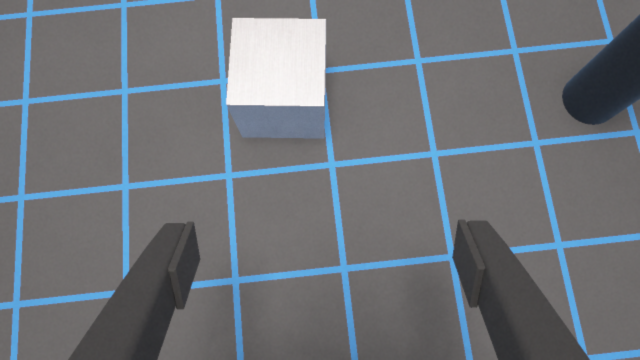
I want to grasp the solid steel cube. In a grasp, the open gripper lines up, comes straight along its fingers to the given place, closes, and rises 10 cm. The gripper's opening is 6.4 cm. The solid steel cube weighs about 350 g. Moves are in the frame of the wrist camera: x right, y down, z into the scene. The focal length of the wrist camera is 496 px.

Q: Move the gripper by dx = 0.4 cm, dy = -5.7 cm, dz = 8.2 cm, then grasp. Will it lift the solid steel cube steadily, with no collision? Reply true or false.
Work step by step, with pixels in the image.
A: Open fingertips: (256, 79) and (410, 77)
Their height above the table: 1.3 cm
Way in: a finger hits the solid steel cube at (245, 104).
Answer: false
